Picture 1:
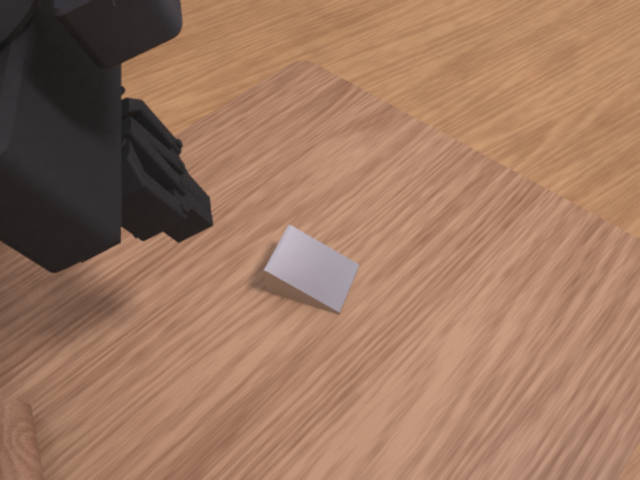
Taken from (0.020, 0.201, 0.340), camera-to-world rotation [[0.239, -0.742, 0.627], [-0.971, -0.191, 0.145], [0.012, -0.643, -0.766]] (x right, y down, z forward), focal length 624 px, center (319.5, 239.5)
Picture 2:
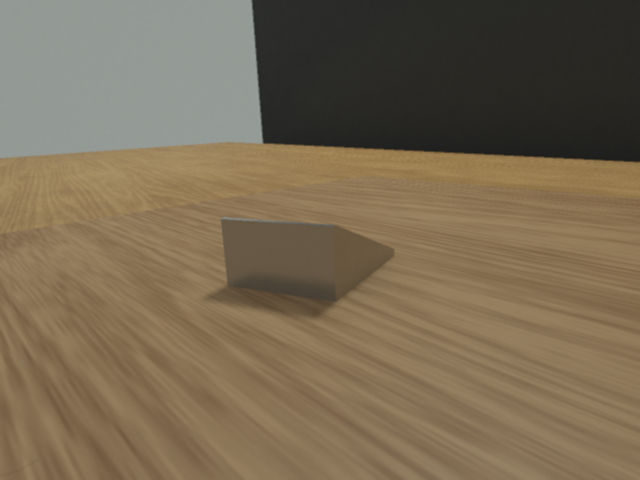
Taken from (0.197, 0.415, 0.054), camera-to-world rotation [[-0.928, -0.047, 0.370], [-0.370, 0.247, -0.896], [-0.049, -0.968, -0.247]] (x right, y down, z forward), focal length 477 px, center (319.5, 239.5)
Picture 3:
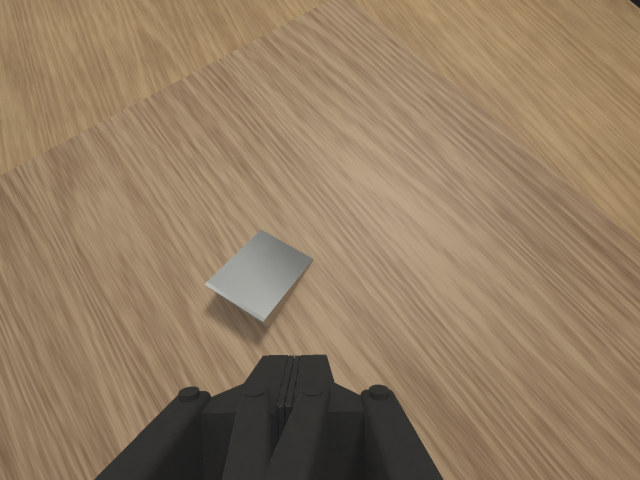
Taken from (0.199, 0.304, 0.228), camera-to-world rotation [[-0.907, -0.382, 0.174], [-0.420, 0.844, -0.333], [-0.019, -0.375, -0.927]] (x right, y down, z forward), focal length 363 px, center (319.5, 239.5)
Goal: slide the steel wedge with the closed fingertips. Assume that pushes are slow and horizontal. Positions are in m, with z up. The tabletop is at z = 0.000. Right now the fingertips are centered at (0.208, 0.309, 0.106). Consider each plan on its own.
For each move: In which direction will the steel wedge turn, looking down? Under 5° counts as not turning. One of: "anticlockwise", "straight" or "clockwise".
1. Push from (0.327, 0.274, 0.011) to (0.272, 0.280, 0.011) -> anticlockwise
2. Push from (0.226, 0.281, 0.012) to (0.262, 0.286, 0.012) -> clockwise
